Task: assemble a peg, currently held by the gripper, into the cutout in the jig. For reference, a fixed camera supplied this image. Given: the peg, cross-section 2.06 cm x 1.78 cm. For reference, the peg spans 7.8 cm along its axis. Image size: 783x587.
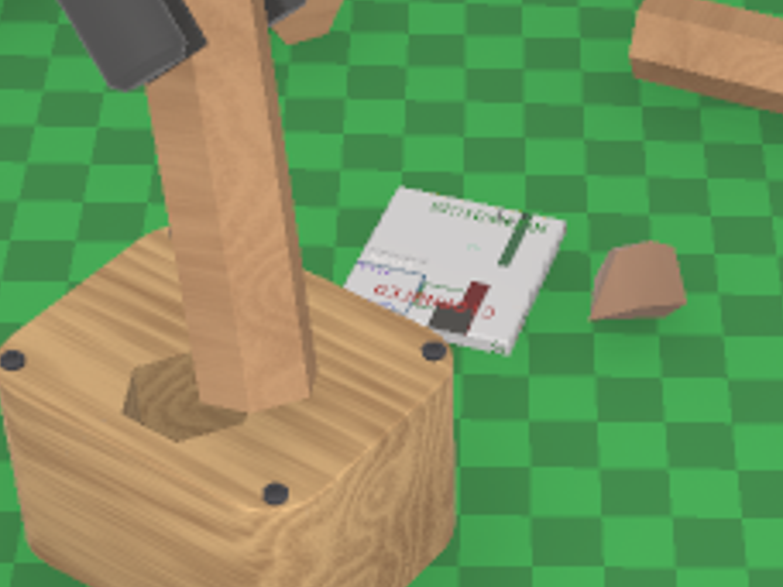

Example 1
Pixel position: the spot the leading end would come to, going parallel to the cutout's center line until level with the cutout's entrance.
(263, 431)
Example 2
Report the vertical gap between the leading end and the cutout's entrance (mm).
9.9 mm
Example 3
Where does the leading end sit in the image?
(259, 386)
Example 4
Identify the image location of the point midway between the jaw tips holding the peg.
(218, 46)
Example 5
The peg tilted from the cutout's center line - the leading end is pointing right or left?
right
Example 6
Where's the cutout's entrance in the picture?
(189, 394)
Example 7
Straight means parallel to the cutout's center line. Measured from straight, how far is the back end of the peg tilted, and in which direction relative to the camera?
17°, away from the camera
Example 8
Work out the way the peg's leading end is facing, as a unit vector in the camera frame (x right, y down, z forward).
[0.05, 0.86, 0.51]
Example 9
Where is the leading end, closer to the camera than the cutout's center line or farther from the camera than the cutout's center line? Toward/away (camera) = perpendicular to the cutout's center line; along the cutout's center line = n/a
closer
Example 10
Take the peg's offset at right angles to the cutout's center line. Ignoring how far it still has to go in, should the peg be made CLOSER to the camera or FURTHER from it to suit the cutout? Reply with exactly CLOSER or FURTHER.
FURTHER
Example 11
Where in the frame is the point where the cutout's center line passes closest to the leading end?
(183, 350)
